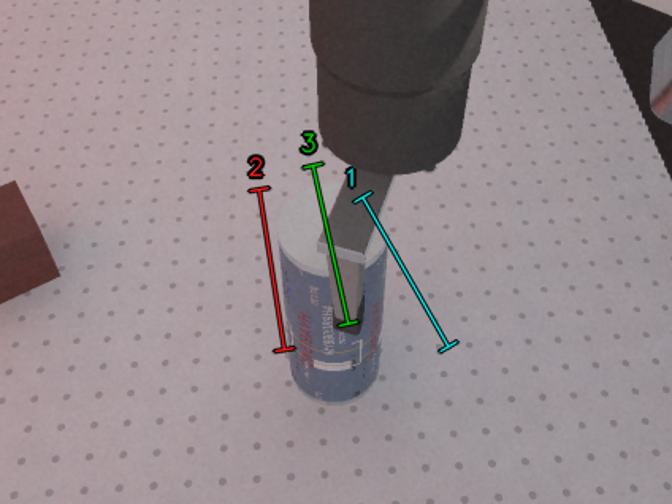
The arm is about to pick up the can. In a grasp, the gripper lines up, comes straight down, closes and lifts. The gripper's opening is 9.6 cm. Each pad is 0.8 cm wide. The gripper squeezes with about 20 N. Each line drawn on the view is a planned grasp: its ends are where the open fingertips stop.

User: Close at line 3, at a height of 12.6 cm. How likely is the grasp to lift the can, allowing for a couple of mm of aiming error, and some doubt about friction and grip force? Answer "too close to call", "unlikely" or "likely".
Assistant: likely
